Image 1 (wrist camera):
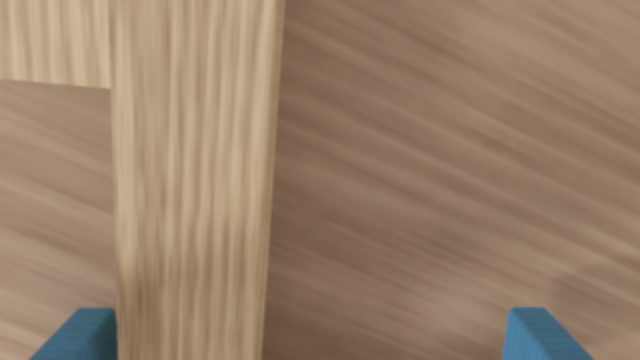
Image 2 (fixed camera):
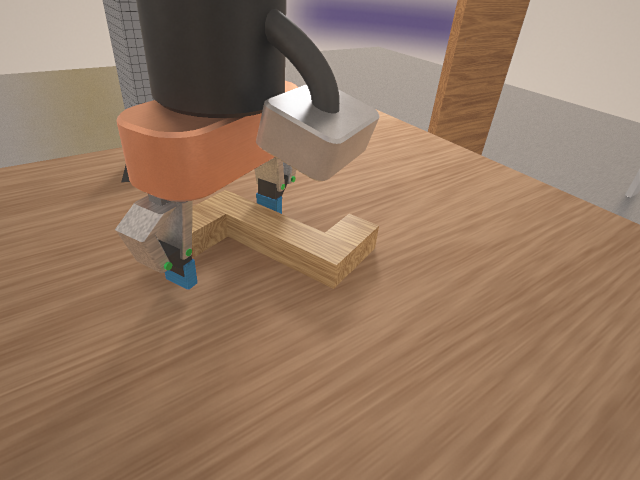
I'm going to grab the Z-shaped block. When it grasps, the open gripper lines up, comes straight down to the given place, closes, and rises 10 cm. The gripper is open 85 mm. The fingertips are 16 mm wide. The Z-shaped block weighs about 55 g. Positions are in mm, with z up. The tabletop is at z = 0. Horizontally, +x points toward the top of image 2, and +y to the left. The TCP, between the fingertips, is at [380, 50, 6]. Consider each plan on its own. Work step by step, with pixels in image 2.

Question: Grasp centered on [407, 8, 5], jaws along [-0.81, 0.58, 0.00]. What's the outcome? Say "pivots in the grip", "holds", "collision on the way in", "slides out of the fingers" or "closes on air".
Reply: Open fingertips: [255, 254] and [325, 206]
Their height above the table: 5 mm
Way in: clear.
The fingers overlap it by 15 mm from their tips.
Width at the pads: 24 mm
Once gripped, the pads press on it head-on.
Weight: about 55 g
Center of mass: [274, 234], 0 mm horizontally from the middle of where it's gripped
The pads can hold that.
Answer: holds

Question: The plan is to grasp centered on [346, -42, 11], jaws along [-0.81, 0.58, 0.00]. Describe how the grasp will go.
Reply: Open fingertips: [330, 315] and [398, 247]
Their height above the table: 11 mm
Way in: clear.
Between the pads: nothing. They close 9 mm to the side of it.
Answer: The fingers miss it, and close on air.

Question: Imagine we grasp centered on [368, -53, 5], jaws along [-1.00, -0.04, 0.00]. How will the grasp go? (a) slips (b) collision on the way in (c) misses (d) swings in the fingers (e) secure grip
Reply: Open fingertips: [370, 229] and [390, 307]
Their height above the table: 5 mm
Way in: clear.
The fingers overlap it by 15 mm from their tips.
They meet a corner or a slope.
That's too steep for friction to hold.
Answer: a

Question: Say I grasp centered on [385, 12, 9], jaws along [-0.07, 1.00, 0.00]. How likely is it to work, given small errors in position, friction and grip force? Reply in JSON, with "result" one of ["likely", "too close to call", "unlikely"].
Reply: Open fingertips: [225, 239] and [346, 240]
Their height above the table: 9 mm
Way in: a finger hits the Z-shaped block at [357, 222].
Answer: {"result": "unlikely"}

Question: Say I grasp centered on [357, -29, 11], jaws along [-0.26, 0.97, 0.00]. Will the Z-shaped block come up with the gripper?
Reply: Open fingertips: [283, 273] and [406, 258]
Their height above the table: 11 mm
Way in: clear.
The fingers overlap it by 9 mm from their tips.
They meet a corner or a slope.
That's too steep for friction to hold.
Answer: No

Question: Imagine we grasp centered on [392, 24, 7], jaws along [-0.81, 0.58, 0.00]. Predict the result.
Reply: Open fingertips: [226, 263] and [305, 212]
Their height above the table: 7 mm
Way in: clear.
The fingers overlap it by 13 mm from their tips.
Width at the pads: 25 mm
Once gripped, the pads press on it head-on.
Weight: about 55 g
Center of mass: [274, 234], 4 mm horizontally from the middle of where it's gripped
The pads can hold that.
Answer: It's held firmly, and lifts cleanly.

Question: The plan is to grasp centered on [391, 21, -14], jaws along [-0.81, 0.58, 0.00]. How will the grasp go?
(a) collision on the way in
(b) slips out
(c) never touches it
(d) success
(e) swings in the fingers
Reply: Open fingertips: [233, 288] and [308, 234]
Their height above the table: -14 mm
Way in: a finger hits the table at [240, 278].
Answer: a
